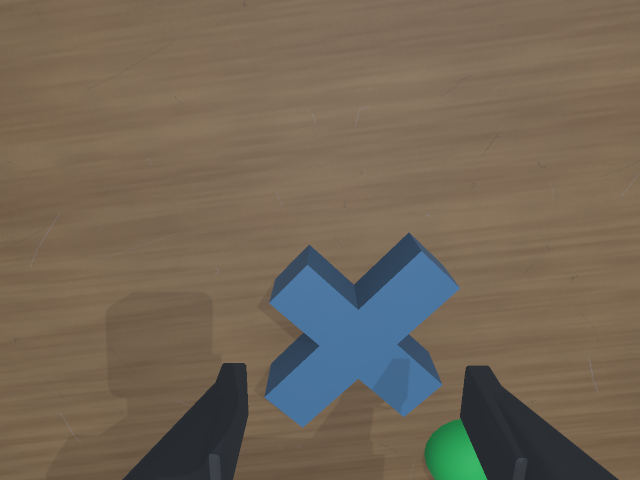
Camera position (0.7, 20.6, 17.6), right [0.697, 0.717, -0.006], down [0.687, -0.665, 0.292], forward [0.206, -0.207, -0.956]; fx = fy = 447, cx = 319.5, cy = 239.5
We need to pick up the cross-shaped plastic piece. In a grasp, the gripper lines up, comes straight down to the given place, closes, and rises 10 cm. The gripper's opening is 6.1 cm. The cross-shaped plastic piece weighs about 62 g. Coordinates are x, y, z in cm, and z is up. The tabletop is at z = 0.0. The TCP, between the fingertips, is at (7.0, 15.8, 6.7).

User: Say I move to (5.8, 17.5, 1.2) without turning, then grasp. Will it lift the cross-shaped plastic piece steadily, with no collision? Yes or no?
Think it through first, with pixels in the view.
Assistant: Open fingertips: (279, 257) and (436, 259)
Their height above the table: 1.2 cm
Way in: a finger hits the cross-shaped plastic piece at (446, 292).
Answer: No

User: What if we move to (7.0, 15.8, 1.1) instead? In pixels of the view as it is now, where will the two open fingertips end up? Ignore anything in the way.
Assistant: (269, 304) and (420, 306)

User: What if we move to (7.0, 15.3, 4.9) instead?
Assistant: (245, 365) and (434, 368)

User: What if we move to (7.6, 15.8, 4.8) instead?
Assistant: (270, 365) and (456, 367)

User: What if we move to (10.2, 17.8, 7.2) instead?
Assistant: (379, 429) and (598, 431)

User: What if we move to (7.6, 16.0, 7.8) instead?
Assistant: (264, 425) and (496, 427)

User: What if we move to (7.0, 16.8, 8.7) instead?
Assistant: (264, 417) and (523, 420)
